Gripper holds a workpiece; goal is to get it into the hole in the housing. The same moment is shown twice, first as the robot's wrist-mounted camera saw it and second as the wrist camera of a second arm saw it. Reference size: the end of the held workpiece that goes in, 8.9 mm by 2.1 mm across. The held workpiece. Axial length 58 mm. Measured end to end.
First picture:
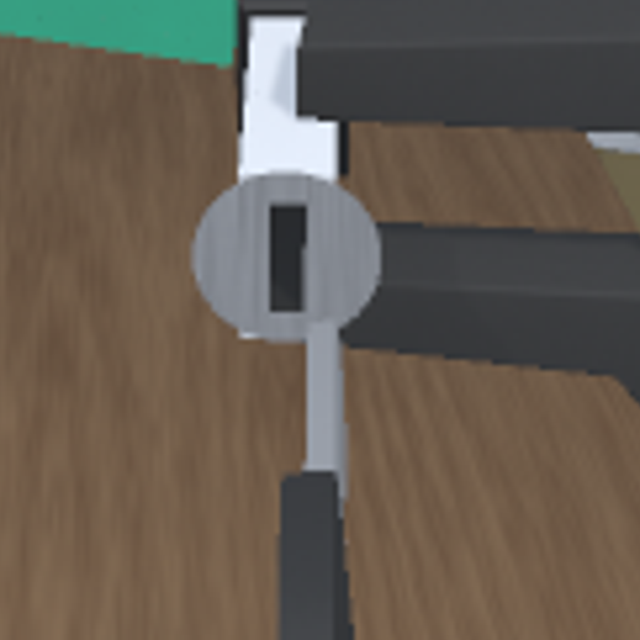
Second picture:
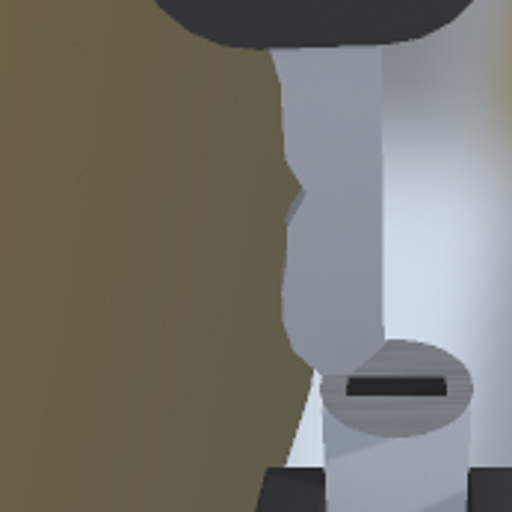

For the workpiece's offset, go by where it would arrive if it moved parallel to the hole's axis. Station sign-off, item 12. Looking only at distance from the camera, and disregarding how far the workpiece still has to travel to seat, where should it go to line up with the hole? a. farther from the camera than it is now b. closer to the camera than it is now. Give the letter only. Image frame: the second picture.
a

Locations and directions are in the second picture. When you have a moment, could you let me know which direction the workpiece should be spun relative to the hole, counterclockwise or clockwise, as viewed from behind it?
Clockwise

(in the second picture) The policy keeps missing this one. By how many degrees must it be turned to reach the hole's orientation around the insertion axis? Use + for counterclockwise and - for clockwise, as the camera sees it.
-5°

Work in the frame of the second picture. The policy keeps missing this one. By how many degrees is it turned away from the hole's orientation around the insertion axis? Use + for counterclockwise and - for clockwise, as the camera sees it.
5°

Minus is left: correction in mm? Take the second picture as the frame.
5.8 mm

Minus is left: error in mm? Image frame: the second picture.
-5.8 mm

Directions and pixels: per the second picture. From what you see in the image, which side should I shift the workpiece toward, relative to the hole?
The right
